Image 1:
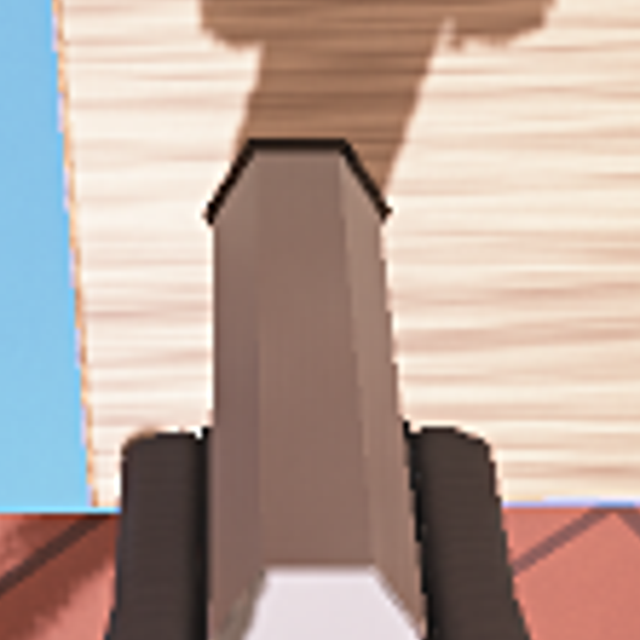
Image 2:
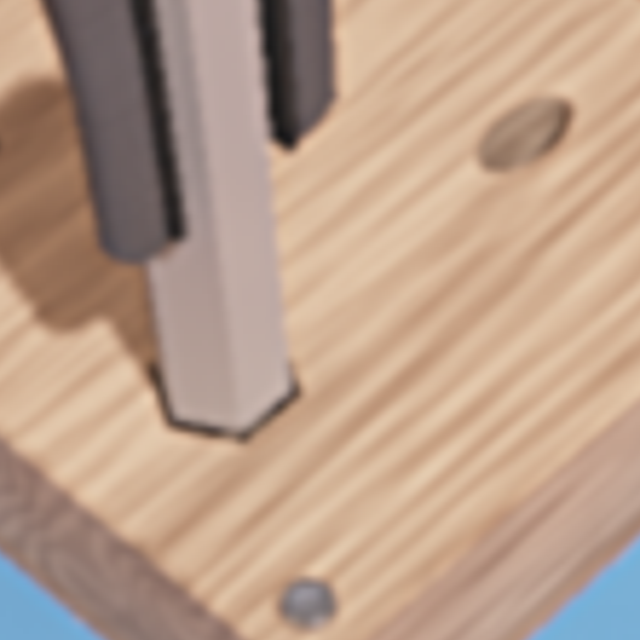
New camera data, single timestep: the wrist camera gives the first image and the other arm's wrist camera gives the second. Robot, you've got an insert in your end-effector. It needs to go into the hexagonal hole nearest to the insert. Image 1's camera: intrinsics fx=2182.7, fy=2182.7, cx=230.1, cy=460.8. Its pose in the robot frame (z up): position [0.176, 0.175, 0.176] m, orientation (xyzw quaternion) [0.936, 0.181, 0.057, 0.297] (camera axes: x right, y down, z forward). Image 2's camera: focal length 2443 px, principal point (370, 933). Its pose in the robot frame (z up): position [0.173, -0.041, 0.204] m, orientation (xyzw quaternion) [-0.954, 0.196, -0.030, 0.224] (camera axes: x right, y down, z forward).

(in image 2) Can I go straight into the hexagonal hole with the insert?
Yes. It's lined up and straight, so guide it straight in.
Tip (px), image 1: (297, 214)
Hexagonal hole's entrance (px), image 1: (297, 213)
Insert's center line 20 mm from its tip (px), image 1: (303, 351)
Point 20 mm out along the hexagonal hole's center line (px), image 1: (303, 350)
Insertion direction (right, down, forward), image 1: [0.00, -0.58, 0.82]
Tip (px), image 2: (224, 380)
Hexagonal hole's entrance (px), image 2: (224, 381)
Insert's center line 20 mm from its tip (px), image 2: (204, 228)
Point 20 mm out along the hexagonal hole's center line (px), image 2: (204, 229)
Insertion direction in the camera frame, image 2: [0.03, 0.44, 0.90]
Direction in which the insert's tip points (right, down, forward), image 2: [0.03, 0.44, 0.90]
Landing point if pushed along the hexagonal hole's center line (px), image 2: (224, 381)
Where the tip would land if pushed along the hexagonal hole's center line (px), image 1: (297, 213)
